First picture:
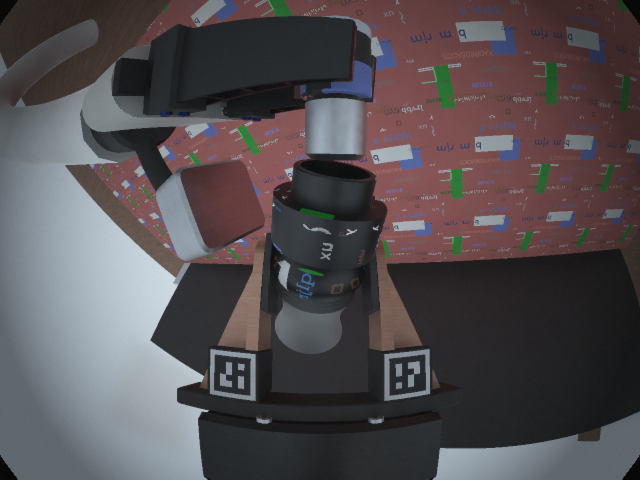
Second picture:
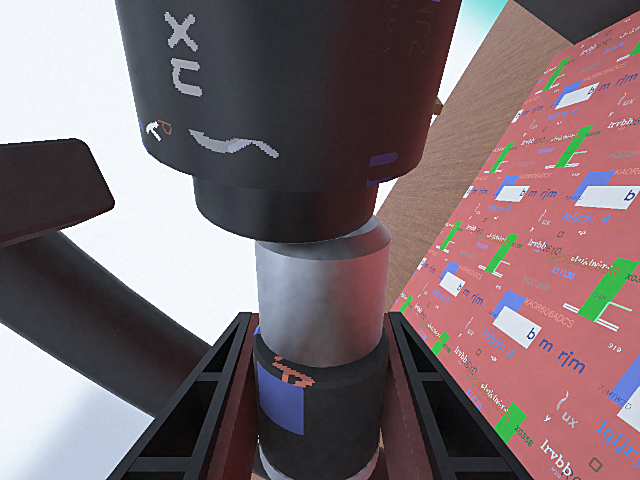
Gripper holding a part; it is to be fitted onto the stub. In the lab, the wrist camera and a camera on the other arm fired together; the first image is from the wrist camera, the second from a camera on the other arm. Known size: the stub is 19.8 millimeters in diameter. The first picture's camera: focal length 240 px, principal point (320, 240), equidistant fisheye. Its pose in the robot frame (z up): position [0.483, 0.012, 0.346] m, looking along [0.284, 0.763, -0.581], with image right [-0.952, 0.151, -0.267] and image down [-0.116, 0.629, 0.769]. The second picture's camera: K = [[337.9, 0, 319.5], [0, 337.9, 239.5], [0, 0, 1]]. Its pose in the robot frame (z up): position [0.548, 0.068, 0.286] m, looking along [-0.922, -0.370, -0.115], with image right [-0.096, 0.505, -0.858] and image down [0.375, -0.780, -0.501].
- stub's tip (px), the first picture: (335, 159)
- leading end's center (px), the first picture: (335, 168)
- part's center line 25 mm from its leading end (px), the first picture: (323, 239)
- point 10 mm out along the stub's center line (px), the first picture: (335, 189)
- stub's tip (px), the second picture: (323, 218)
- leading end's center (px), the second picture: (287, 196)
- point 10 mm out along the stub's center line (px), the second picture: (324, 146)
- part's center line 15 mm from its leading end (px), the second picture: (291, 85)
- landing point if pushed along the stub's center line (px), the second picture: (287, 213)
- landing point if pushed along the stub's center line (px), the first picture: (335, 160)
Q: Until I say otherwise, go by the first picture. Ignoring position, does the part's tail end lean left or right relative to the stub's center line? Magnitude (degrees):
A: 8° left
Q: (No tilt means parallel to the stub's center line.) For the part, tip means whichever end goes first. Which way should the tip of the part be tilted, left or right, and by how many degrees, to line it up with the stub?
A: Left, 8 degrees
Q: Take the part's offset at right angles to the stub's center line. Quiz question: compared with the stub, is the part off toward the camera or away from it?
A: Toward it
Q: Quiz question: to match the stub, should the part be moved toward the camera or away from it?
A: Away from it
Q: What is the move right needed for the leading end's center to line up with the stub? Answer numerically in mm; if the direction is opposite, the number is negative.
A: 0.0
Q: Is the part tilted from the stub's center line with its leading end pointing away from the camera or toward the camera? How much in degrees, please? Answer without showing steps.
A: 8° toward
